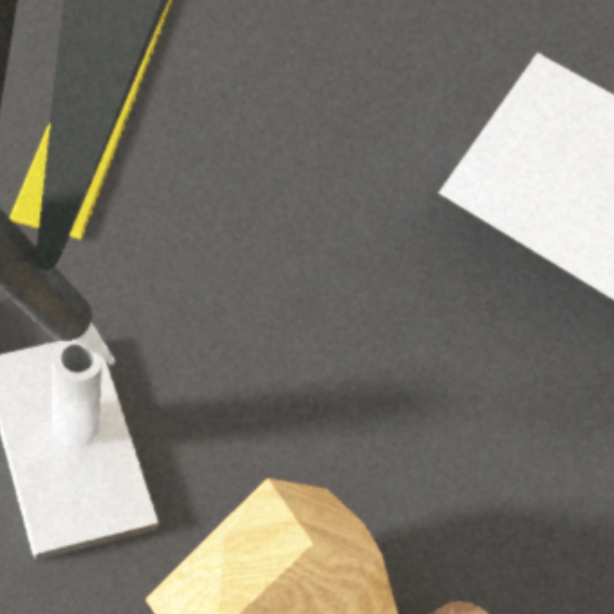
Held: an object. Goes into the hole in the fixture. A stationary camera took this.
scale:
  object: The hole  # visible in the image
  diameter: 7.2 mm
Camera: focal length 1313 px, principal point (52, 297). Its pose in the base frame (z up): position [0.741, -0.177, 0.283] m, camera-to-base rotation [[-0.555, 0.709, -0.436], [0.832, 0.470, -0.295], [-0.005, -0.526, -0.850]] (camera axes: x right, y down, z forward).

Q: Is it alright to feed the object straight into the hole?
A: Not yet. Tilt the object's top 17.4 degrees right and 13.2 degrees to the far side, pivoting on its leading end. Shift the object 7.4 mm left and 2.9 mm to the far side. Then push it straight in.

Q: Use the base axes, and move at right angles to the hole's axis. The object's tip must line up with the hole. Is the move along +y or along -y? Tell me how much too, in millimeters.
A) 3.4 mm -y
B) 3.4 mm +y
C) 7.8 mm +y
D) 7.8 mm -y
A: D

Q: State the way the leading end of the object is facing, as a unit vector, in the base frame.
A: [-0.34, 0.15, -0.93]

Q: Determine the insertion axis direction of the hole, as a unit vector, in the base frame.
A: [0.00, 0.00, -1.00]

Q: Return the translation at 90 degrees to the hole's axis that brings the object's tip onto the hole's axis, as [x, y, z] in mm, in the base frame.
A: [1.3, -7.8, 0.0]
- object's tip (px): (112, 361)
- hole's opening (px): (77, 358)
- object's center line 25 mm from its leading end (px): (76, 325)
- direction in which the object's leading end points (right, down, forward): [0.32, 0.32, 0.89]
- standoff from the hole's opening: 4.4 mm
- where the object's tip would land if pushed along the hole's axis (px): (111, 371)
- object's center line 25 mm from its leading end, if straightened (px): (116, 298)
